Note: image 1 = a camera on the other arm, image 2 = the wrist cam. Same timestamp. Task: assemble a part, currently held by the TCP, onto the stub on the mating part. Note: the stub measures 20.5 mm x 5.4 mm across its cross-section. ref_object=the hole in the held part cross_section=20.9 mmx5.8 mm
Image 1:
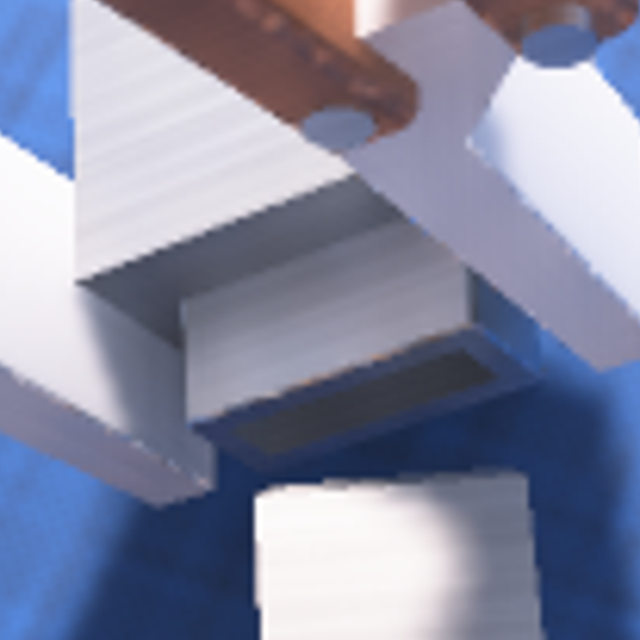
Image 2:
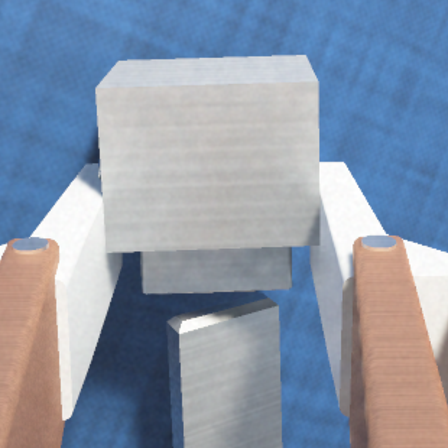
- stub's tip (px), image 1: (391, 485)
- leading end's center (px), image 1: (363, 404)
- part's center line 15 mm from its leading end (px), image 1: (351, 238)
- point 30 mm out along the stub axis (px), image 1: (366, 156)
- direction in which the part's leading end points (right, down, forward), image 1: [0.09, 0.89, -0.44]
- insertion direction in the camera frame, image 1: [0.09, 0.89, -0.44]
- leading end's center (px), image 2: (218, 279)
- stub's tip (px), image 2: (223, 306)
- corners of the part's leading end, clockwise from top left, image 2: (148, 269), (289, 264), (292, 290), (141, 295)
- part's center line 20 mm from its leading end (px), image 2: (214, 172)
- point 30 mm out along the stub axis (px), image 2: (217, 149)
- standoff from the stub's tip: 6.3 mm
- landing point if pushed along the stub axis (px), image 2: (219, 312)
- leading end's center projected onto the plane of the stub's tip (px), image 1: (368, 478)
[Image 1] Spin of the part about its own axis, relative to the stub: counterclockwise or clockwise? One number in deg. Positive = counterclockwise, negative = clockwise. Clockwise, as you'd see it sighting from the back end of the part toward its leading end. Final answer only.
-28.2
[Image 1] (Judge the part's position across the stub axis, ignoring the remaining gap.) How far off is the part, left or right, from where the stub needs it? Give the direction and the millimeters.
1.7 mm left
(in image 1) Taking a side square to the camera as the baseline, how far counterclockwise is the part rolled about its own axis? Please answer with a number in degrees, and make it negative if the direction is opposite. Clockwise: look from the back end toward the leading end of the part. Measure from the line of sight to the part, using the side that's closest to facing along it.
-29.9
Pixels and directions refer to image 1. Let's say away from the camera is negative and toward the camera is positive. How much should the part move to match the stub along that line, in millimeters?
-1.5 mm
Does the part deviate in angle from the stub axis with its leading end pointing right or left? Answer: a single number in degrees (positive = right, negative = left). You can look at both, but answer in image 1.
0.0
